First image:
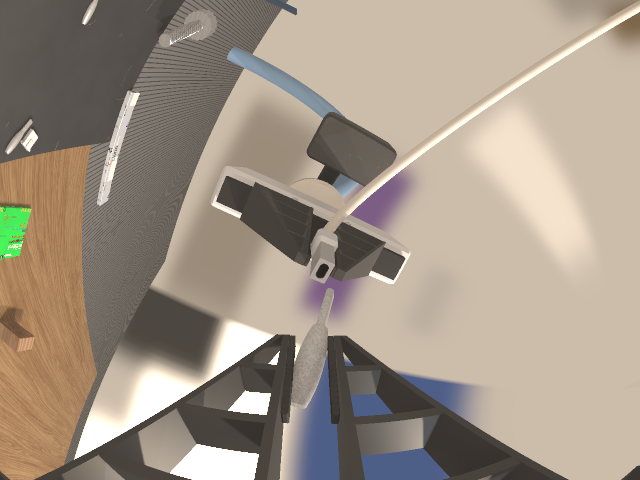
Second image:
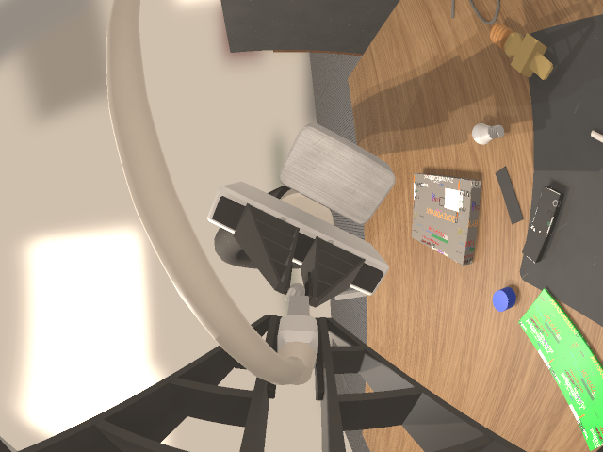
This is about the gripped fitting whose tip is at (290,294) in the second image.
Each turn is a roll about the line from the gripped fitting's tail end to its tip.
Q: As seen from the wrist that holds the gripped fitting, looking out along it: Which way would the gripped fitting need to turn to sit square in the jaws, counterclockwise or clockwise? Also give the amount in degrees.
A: 3° clockwise
